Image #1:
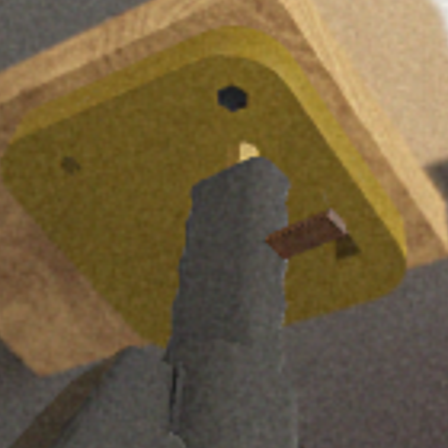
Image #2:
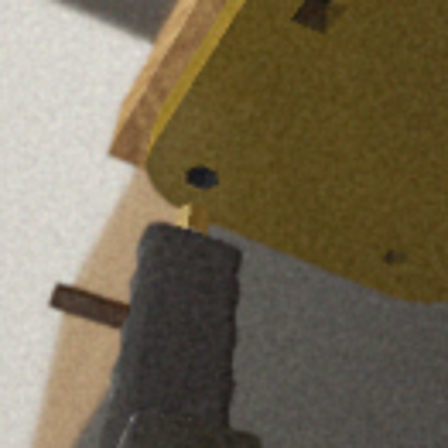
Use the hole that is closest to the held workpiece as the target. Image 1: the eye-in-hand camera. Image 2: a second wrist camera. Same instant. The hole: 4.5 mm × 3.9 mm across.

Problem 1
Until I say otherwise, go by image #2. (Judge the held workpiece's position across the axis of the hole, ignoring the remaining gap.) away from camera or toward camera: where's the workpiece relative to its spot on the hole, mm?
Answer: toward camera, 2.7 mm
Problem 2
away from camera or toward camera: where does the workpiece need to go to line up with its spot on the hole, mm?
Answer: away from camera, 2.7 mm
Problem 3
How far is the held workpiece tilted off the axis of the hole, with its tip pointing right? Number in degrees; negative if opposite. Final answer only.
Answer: -1
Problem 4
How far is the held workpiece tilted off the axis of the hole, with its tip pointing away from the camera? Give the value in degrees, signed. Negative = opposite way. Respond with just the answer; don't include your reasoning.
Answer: 4
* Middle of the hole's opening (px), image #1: (232, 98)
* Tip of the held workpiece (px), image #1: (243, 153)
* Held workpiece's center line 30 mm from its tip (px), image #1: (215, 424)
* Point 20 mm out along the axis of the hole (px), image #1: (207, 225)
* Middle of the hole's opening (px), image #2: (201, 177)
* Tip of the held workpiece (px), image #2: (193, 214)
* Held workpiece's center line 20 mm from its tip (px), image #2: (171, 384)
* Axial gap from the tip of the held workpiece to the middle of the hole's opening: 7.7 mm
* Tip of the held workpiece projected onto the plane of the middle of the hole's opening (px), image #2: (202, 162)
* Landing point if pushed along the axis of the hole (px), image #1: (250, 109)
